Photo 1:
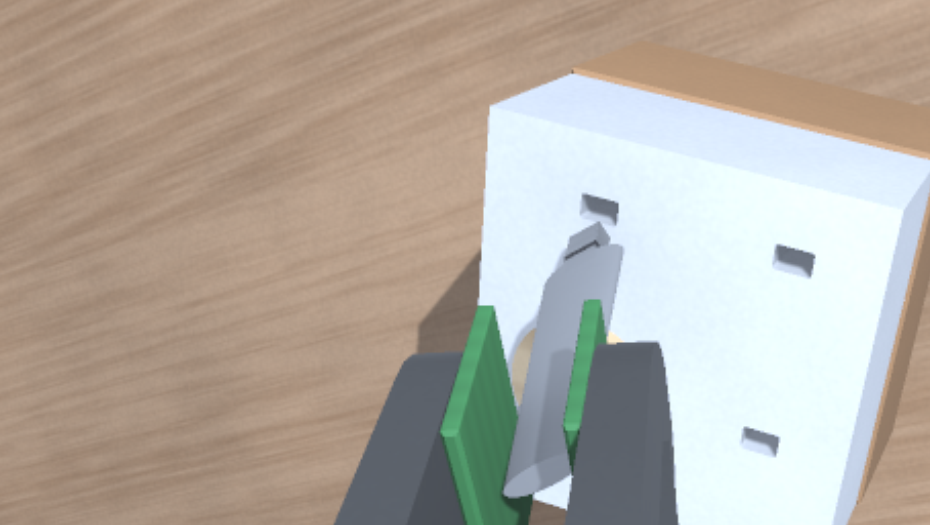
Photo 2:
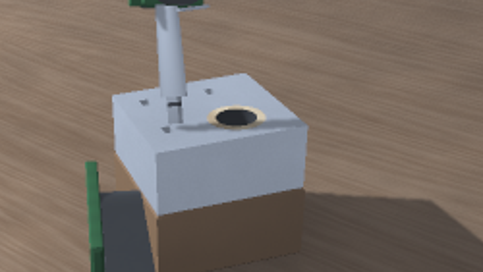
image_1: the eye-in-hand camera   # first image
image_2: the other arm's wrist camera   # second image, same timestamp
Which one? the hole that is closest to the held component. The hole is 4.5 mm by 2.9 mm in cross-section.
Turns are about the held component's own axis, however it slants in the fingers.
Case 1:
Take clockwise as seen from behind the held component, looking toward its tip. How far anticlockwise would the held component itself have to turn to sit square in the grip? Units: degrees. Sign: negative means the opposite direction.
-26
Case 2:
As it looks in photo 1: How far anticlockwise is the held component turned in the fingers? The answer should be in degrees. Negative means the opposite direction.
+26
